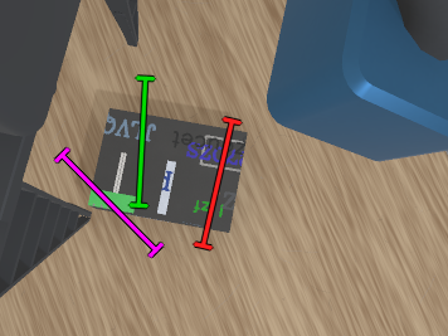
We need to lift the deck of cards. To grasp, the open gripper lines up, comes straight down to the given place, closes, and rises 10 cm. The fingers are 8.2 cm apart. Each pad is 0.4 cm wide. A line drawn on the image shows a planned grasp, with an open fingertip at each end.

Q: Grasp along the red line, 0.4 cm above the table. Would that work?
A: Yes.
